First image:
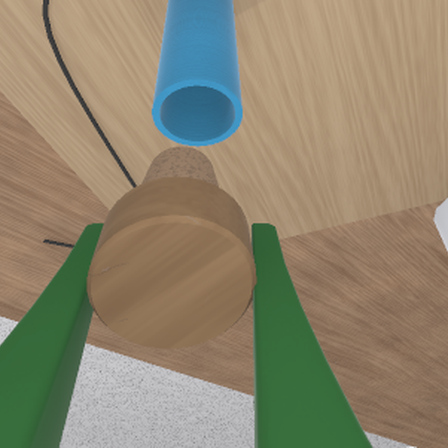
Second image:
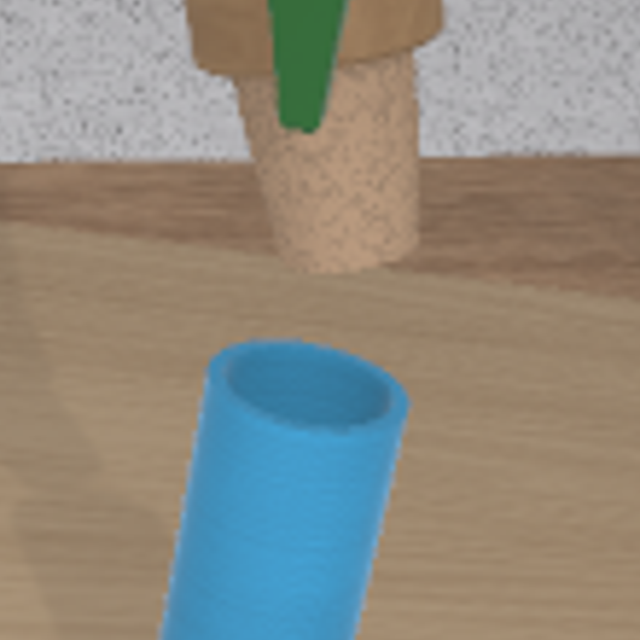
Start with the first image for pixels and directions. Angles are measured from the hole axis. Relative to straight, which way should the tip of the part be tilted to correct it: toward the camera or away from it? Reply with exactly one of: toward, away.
toward

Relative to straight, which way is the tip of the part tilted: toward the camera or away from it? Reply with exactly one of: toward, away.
away

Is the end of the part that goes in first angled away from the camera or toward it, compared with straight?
away

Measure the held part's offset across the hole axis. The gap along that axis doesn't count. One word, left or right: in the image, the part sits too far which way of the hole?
left

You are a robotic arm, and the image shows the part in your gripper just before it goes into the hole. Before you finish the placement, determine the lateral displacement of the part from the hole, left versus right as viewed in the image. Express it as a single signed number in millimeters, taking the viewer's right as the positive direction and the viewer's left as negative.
-4.4 mm

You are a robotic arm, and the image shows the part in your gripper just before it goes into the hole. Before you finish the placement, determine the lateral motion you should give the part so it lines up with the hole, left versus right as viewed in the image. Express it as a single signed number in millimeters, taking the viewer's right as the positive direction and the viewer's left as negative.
+4.4 mm

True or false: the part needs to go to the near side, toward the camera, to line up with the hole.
True
